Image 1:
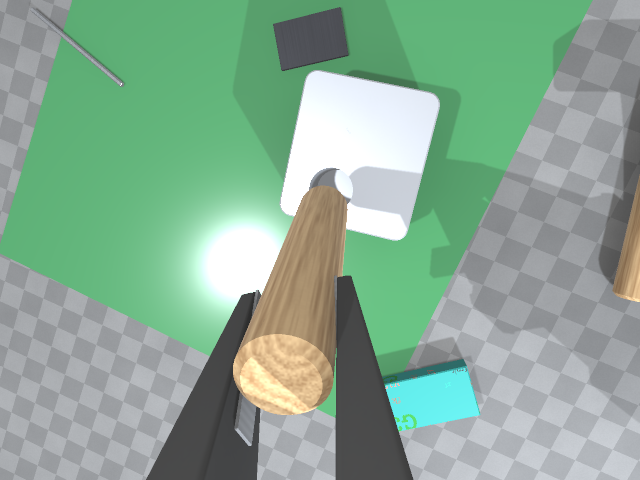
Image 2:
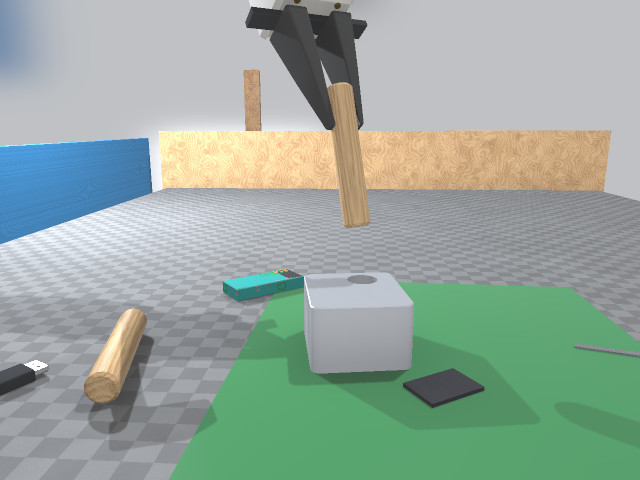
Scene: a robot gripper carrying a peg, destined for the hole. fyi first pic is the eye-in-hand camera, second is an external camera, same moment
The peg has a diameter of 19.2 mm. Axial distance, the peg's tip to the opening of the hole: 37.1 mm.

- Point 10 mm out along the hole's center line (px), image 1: (328, 190)
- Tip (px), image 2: (357, 226)
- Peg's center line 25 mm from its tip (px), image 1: (318, 230)
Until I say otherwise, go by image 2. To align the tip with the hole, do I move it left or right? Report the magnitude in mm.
4.0 mm right
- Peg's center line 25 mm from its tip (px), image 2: (352, 191)
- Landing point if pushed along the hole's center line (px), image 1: (334, 203)
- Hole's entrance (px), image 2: (362, 279)
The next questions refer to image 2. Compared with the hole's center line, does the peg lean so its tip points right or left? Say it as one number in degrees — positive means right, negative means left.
9
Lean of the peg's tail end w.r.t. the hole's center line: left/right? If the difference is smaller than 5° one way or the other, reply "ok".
Left
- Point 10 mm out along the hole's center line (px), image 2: (362, 265)
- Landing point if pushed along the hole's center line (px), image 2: (356, 277)
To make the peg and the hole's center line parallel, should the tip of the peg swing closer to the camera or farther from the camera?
Farther
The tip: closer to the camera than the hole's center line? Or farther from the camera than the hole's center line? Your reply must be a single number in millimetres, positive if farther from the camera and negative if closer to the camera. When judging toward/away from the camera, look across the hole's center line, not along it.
5.4
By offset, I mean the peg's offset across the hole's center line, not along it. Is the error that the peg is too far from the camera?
Yes
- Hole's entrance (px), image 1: (330, 190)
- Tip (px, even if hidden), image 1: (324, 207)
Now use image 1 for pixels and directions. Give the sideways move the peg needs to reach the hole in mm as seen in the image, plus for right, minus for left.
-1.6 mm
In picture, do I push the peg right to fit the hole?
No
